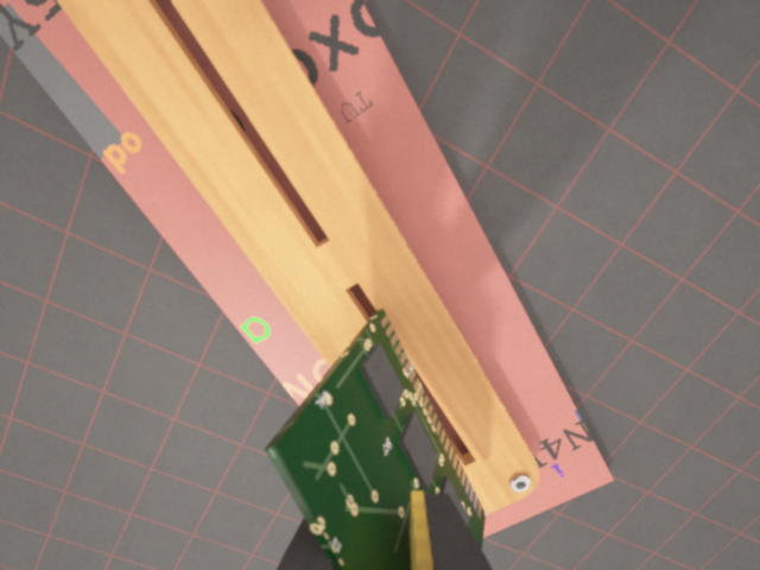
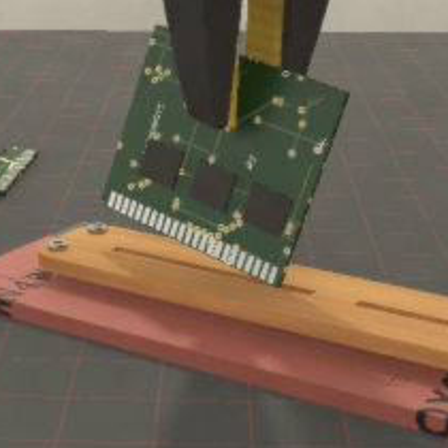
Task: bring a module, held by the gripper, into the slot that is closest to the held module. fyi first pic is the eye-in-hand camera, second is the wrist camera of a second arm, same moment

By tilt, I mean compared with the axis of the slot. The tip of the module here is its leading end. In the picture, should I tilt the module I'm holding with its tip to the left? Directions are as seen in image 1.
Yes

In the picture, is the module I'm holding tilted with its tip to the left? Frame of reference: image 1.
No

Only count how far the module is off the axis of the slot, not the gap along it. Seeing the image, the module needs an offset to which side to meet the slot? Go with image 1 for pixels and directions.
The left

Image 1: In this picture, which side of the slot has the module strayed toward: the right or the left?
It has strayed toward the right.

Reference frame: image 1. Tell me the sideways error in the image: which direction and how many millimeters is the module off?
Right, 2 mm

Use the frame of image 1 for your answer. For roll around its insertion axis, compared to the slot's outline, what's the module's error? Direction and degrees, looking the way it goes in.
Clockwise 3°

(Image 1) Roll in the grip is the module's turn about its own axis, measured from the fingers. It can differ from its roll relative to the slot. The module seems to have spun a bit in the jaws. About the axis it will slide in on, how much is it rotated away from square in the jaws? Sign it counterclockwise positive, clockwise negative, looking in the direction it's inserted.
26°

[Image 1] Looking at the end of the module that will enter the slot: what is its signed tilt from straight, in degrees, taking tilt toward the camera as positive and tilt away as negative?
-6°

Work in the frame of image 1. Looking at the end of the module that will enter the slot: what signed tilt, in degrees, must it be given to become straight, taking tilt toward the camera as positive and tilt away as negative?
6°

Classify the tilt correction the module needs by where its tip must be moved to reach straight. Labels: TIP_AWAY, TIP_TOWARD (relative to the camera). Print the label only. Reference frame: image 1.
TIP_TOWARD

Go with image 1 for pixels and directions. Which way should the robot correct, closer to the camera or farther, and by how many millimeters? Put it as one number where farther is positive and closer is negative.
-5 mm
